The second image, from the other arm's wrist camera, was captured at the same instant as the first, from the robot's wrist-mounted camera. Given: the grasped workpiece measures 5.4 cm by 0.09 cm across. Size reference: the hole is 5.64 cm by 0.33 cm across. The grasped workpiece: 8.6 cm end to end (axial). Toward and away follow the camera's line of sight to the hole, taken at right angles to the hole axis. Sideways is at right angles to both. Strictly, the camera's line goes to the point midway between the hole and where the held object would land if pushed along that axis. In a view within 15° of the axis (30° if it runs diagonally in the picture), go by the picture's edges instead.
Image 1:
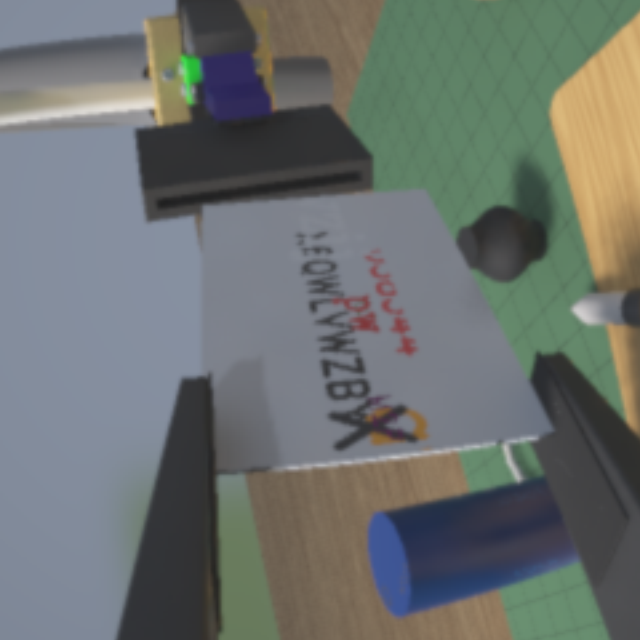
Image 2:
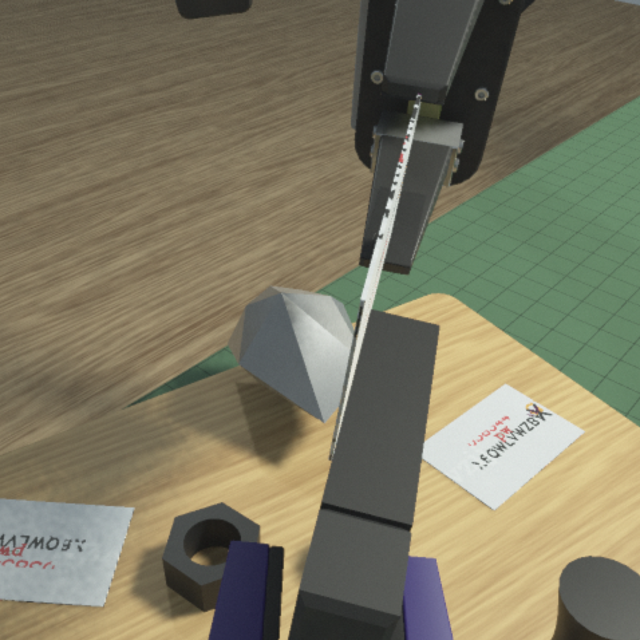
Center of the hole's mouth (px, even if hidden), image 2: (366, 454)
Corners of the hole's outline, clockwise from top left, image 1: (155, 199), (362, 170), (362, 181), (157, 210)
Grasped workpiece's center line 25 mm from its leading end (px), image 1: (329, 250)
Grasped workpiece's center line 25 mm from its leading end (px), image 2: (366, 309)
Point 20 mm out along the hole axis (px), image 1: (276, 223)
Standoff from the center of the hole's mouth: 23.1 mm
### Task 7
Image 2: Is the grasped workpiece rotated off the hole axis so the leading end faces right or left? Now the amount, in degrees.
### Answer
0°
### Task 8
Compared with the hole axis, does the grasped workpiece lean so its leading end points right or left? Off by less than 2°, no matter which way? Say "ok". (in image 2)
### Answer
ok
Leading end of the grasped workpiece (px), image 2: (343, 392)
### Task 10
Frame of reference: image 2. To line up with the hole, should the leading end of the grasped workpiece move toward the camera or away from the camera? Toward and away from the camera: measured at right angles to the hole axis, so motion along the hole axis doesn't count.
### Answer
Toward
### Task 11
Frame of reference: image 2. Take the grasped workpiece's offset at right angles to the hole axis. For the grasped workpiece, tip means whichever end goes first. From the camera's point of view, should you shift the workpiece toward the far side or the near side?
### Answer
The near side
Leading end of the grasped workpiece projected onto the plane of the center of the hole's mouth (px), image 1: (293, 161)
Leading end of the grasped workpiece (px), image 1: (315, 198)
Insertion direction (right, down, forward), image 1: [-0.20, -0.47, 0.86]
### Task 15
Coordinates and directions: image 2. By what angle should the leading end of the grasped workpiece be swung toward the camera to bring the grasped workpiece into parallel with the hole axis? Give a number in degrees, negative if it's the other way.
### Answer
7
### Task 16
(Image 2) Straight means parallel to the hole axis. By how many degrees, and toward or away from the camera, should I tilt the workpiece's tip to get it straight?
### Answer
7 degrees, toward the camera.
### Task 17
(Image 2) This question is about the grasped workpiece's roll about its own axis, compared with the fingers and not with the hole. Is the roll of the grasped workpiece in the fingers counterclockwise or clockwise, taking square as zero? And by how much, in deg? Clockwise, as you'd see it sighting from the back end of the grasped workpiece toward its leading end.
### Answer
3° counterclockwise
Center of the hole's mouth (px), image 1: (261, 189)
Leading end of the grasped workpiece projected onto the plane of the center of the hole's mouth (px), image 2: (321, 477)
